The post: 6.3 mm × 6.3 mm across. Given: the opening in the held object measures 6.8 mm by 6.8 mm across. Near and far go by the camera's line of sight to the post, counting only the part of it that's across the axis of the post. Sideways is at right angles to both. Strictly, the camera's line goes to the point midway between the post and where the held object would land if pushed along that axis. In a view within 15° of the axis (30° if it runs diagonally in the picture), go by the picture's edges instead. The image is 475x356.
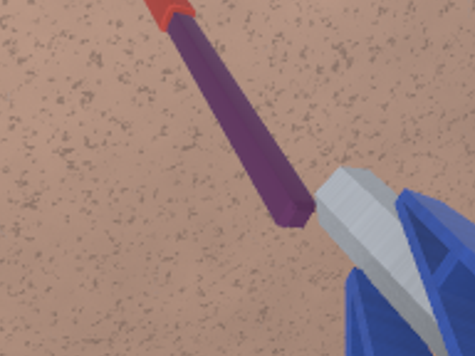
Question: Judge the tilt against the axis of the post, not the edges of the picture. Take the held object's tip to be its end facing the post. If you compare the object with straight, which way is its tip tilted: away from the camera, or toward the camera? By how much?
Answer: Away from the camera, 6 degrees
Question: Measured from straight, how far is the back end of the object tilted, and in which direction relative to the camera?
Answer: 6°, toward the camera
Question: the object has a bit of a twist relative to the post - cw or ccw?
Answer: cw
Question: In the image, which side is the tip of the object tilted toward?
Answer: Left
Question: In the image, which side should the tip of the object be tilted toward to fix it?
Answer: Right
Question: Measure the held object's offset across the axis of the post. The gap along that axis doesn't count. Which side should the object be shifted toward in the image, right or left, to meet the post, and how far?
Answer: Left, 9.0 mm
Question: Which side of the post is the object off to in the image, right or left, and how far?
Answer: Right, 9.0 mm
